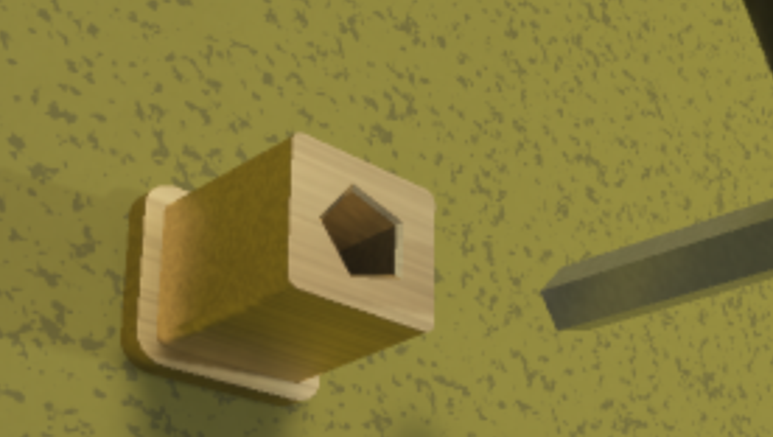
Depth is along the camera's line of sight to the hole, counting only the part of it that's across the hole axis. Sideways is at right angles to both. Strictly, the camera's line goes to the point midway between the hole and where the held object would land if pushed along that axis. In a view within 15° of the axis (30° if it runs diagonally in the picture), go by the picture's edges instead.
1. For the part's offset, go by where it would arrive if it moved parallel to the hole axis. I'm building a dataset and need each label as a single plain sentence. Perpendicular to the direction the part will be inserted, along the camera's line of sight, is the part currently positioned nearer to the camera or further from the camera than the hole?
It is positioned further from the camera.

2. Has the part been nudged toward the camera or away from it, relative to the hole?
Away from it

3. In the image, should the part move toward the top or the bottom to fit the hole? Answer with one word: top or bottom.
top

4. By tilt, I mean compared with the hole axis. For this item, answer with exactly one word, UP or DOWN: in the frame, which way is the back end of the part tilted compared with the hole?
DOWN

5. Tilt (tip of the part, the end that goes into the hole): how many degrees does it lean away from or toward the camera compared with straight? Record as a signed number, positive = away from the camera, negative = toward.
5°

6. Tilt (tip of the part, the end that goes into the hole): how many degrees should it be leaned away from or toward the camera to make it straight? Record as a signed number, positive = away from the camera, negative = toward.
-5°

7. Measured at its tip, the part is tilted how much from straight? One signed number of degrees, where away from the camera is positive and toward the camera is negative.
+5°
